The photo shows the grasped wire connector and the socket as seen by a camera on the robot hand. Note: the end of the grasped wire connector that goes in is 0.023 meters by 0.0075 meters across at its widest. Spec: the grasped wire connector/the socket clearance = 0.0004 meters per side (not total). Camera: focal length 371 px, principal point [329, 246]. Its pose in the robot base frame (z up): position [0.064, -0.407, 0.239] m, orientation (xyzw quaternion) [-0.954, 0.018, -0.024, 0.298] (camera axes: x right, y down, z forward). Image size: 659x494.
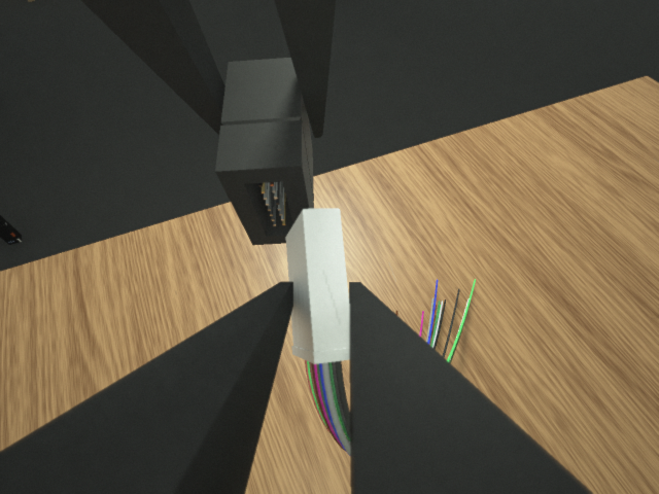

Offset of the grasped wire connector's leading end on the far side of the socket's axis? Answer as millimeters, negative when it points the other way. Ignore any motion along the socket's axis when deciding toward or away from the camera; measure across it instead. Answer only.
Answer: -6
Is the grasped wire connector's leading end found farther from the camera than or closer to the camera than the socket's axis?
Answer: closer
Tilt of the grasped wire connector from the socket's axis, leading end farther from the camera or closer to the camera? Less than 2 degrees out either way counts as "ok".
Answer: closer
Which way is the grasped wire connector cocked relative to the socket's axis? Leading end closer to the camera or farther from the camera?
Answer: closer
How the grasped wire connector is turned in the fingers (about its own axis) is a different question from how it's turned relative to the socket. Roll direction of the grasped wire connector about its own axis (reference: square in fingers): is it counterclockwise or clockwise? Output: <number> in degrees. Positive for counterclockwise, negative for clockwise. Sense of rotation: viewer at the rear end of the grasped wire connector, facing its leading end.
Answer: -17
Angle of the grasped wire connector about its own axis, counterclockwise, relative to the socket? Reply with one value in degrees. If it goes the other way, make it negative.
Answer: -16
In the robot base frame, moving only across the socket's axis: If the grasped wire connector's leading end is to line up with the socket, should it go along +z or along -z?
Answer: -z
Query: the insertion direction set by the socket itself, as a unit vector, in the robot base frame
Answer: [0.00, 0.99, 0.14]
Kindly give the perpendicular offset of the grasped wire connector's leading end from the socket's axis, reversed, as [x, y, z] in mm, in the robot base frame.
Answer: [-8.7, 0.7, -5.0]
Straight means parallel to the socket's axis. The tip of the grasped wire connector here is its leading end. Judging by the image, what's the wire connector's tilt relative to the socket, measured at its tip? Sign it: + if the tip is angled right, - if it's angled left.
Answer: -4°
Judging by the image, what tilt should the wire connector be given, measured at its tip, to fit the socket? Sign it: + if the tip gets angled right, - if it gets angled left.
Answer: 4°
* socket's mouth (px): [273, 212]
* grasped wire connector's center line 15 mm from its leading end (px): [315, 290]
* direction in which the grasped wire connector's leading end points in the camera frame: [-0.09, -0.98, 0.19]
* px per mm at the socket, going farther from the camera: 2.2
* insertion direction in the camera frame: [-0.04, -0.89, 0.45]
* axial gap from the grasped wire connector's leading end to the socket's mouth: 6 mm
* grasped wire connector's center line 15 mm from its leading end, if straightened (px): [310, 286]
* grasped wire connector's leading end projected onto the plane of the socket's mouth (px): [309, 200]
